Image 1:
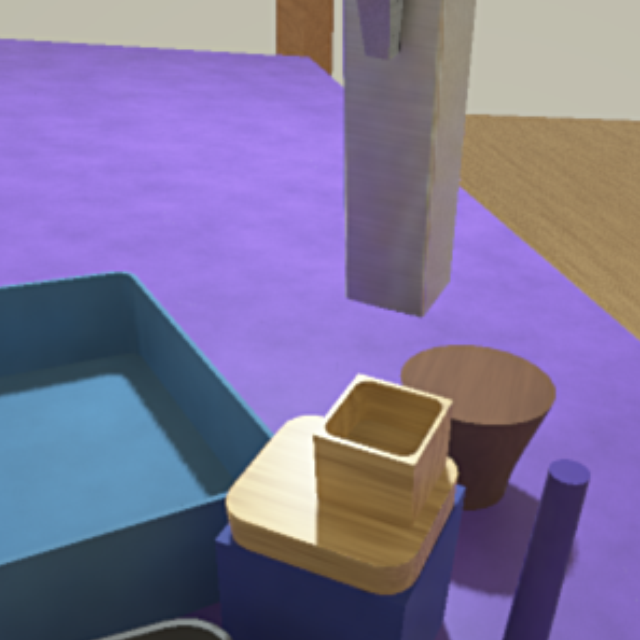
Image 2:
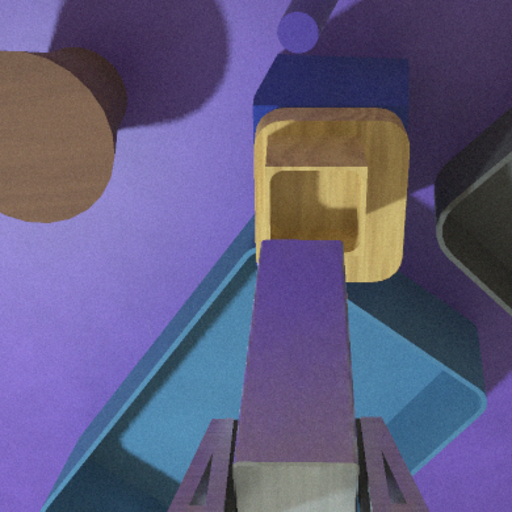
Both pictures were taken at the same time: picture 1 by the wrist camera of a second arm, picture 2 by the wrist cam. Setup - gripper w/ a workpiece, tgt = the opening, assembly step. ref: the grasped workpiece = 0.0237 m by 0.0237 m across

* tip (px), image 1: x=398, y=290
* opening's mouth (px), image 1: x=384, y=416
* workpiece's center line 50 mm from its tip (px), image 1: x=406, y=104
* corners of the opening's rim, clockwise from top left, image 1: x=360, y=377, x=447, y=401, x=412, y=460, x=318, y=432
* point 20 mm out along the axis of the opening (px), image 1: x=386, y=365
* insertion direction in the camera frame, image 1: [-0.06, 0.73, 0.68]
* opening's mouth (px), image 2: x=315, y=212
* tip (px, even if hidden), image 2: x=302, y=274
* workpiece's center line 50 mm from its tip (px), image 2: x=299, y=384
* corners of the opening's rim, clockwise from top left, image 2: x=269, y=170, x=363, y=170, x=360, y=252, x=270, y=252
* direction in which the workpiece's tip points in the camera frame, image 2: [0.02, -0.43, 0.90]
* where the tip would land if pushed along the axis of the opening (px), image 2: x=300, y=209
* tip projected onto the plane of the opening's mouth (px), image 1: x=394, y=408

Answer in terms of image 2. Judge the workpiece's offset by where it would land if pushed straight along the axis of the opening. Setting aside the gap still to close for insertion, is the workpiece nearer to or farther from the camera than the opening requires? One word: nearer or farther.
nearer

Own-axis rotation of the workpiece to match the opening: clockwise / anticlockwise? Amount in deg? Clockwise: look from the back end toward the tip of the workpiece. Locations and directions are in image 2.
clockwise, 1°

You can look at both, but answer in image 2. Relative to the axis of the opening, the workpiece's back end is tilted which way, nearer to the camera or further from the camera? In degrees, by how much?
0°

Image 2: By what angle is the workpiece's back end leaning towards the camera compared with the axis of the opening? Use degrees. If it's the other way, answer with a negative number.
0

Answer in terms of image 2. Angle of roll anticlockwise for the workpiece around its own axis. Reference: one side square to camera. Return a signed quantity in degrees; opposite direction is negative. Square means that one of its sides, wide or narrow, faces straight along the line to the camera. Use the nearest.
2

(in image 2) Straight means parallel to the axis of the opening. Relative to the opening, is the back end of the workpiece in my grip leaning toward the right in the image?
No

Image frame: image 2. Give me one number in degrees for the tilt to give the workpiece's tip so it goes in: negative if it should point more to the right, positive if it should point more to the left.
+2°

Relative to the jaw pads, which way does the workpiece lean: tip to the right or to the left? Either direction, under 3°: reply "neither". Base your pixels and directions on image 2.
neither

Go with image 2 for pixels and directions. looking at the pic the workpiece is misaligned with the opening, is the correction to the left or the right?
to the right

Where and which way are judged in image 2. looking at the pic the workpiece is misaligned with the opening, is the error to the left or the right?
to the left
